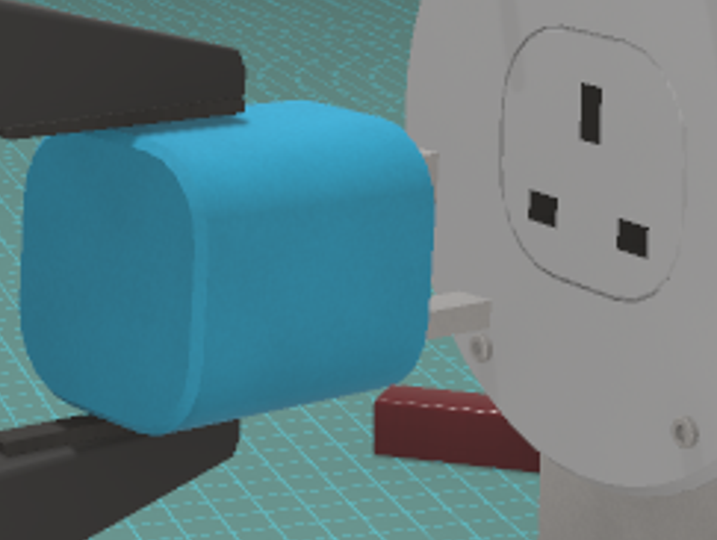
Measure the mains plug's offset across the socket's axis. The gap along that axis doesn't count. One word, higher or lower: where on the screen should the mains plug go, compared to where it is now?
higher
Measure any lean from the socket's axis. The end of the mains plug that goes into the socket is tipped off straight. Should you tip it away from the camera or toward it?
toward
